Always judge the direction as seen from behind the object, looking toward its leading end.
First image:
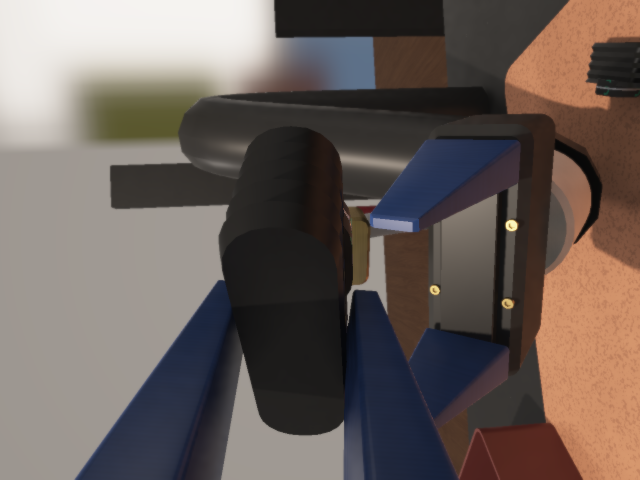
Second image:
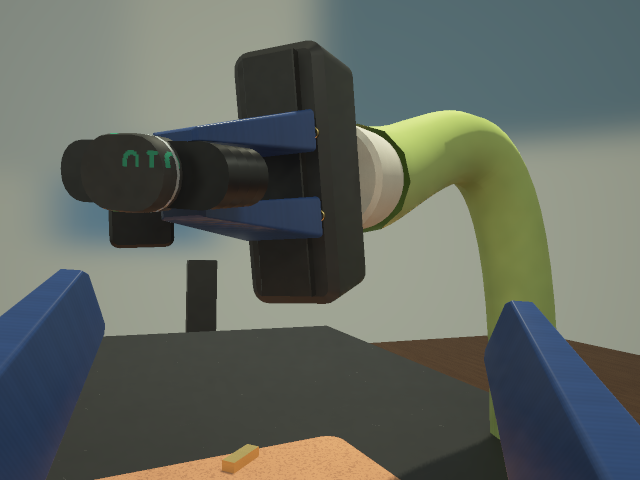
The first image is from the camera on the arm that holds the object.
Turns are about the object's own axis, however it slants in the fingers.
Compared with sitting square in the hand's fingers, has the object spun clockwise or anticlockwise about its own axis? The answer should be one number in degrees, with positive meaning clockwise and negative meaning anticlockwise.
-7
